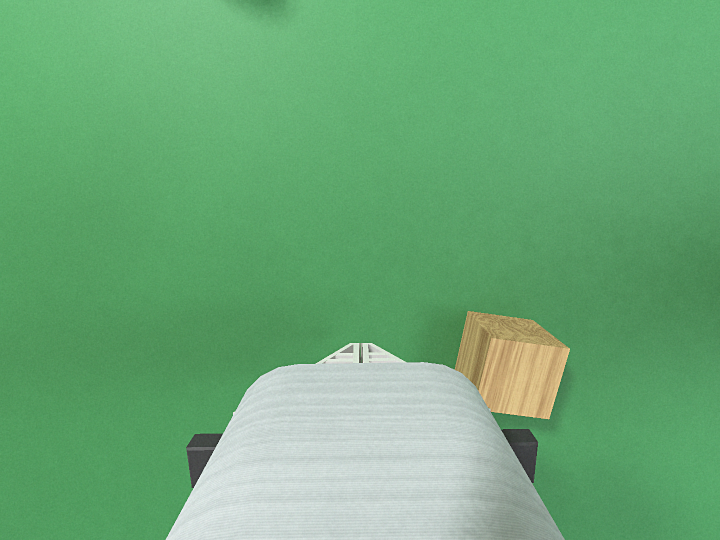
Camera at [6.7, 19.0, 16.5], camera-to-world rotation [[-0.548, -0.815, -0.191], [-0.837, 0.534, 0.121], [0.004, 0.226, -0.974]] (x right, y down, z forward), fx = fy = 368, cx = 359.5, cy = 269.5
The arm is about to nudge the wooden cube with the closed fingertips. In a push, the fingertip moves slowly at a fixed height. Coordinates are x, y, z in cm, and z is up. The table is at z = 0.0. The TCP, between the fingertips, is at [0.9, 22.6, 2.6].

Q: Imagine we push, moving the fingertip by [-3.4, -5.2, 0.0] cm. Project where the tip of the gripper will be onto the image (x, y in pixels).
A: [512, 355]

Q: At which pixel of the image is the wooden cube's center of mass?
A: [505, 361]

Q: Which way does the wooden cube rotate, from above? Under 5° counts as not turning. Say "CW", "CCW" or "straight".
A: CW

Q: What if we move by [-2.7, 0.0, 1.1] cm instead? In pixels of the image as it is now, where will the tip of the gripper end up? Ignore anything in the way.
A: [398, 420]
